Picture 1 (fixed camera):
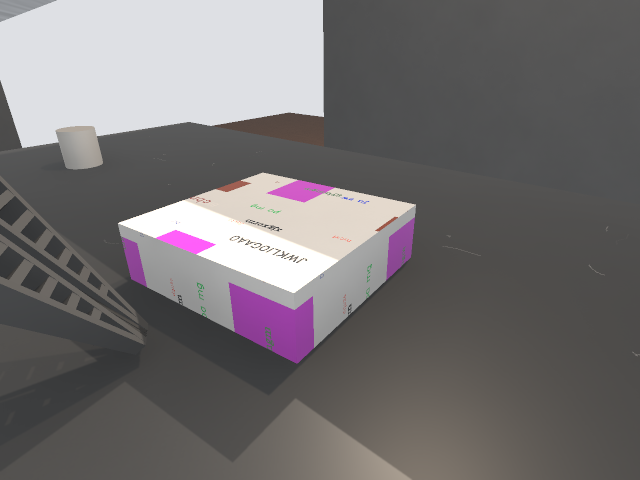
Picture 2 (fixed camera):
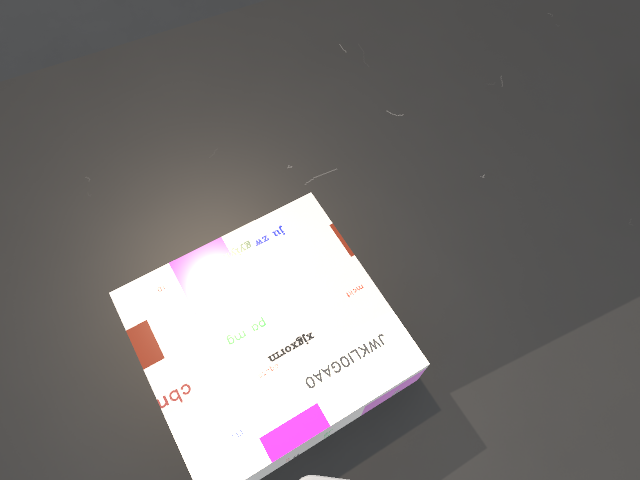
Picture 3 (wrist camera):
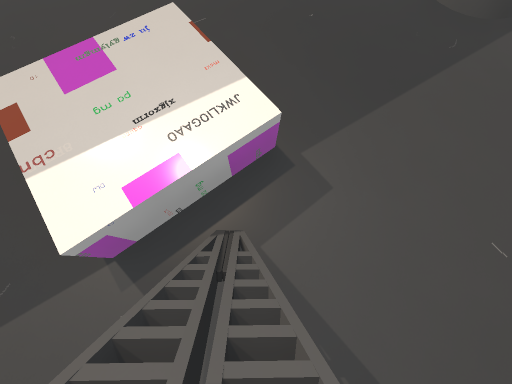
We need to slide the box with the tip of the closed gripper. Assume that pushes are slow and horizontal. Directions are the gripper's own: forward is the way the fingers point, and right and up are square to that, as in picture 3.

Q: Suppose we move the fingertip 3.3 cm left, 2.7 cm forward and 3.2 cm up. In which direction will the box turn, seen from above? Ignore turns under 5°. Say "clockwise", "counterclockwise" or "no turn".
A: no turn

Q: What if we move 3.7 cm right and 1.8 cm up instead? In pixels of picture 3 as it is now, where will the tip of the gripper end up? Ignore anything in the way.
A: (315, 197)

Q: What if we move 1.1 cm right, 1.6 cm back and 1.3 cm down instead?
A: (256, 284)
